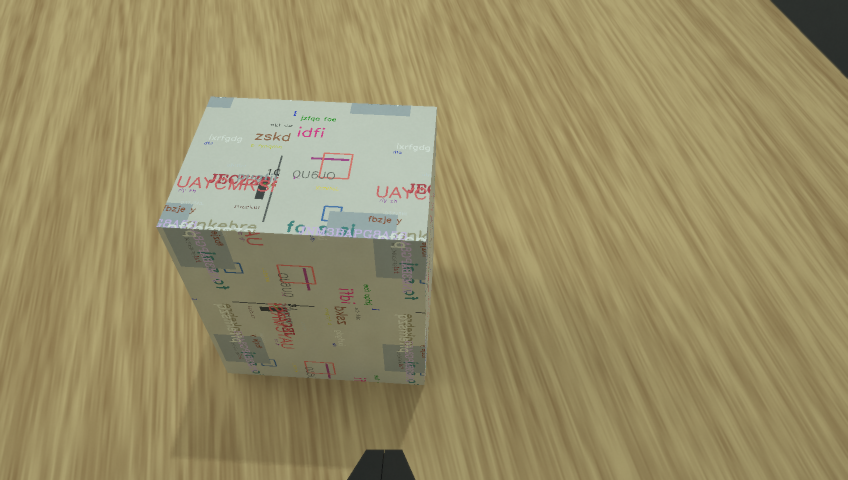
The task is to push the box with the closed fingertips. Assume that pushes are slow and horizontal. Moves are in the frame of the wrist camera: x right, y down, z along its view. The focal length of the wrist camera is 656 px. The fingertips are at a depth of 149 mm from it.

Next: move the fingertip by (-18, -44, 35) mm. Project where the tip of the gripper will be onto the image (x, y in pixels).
(329, 273)

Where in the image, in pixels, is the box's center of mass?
(324, 250)

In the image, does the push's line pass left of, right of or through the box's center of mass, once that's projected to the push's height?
Through it

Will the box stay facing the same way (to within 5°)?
Yes.
